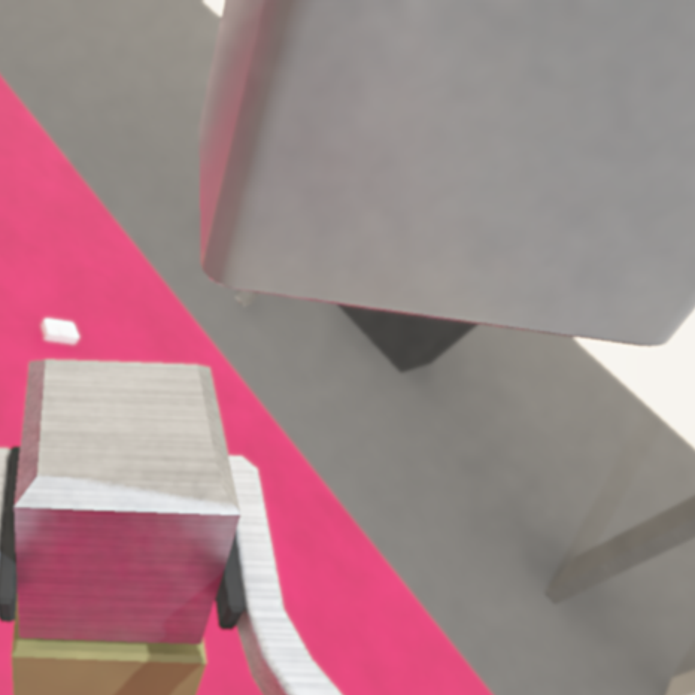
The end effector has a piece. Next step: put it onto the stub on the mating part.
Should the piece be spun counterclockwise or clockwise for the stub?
Counterclockwise
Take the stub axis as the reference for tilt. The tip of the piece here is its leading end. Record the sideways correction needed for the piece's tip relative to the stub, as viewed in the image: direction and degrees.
Right, 3°
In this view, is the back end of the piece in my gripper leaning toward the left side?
No
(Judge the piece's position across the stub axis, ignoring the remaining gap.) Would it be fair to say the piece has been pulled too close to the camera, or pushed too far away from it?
pulled
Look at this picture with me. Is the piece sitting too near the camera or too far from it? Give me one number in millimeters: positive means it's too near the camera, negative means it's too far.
+2.7 mm
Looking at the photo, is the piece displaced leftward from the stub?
No
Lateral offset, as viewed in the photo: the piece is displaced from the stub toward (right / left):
Right
